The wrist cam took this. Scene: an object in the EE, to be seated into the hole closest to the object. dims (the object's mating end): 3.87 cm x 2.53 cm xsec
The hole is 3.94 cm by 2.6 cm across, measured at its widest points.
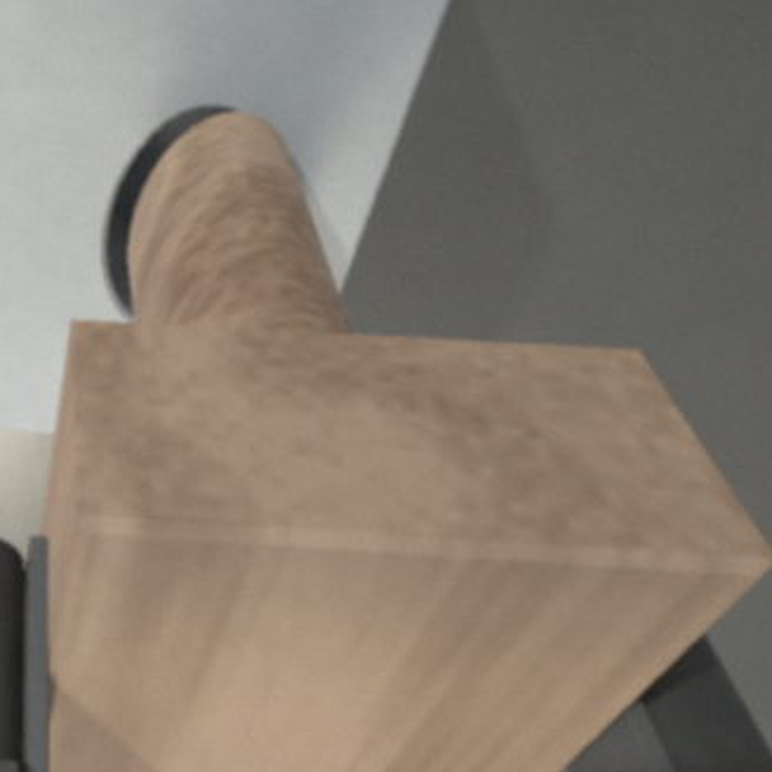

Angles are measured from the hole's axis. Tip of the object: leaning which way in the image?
Left
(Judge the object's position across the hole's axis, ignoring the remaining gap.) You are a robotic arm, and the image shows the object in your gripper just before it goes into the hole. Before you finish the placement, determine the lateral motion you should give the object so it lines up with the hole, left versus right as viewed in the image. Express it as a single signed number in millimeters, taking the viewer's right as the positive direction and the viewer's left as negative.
-3.5 mm
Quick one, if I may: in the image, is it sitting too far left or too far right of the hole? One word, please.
right
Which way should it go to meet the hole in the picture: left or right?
Left
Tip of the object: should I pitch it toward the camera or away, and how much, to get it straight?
Away, 2°
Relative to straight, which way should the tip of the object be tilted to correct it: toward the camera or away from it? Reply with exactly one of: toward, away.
away
